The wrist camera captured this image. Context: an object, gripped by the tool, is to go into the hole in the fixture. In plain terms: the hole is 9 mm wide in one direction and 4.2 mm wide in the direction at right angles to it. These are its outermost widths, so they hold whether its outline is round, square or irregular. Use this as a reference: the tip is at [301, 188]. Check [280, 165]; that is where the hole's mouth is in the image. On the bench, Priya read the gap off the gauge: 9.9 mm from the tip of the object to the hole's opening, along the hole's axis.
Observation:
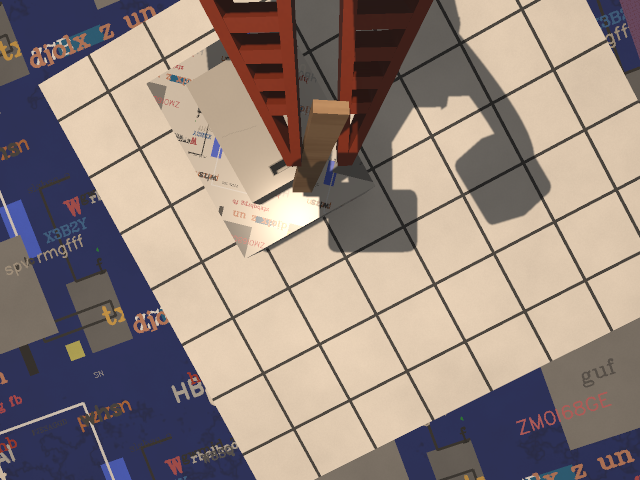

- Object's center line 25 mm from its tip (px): [308, 169]
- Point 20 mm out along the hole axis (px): [273, 157]
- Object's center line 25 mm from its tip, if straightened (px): [296, 181]
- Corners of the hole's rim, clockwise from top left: [269, 166], [287, 156], [291, 164], [274, 175]
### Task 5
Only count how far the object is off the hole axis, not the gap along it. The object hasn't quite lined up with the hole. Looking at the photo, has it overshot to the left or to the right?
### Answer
It has overshot to the right.
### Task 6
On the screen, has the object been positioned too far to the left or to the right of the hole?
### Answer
It has been positioned too far to the right.
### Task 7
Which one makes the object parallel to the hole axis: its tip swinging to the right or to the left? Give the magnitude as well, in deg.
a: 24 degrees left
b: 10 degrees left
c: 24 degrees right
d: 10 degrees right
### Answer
d
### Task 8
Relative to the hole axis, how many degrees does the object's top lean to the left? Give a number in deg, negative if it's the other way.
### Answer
-10
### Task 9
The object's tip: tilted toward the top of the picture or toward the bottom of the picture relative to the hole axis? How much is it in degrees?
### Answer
9 degrees down
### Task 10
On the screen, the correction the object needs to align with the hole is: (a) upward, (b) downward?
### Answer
(a) upward
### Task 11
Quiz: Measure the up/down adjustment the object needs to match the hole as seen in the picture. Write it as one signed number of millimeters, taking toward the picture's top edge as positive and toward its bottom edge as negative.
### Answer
+11.1 mm
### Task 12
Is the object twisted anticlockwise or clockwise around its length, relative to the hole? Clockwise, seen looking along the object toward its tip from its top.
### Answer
Clockwise
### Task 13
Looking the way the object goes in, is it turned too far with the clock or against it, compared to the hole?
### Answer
With it
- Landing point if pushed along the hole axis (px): [303, 191]
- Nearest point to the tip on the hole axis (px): [277, 161]
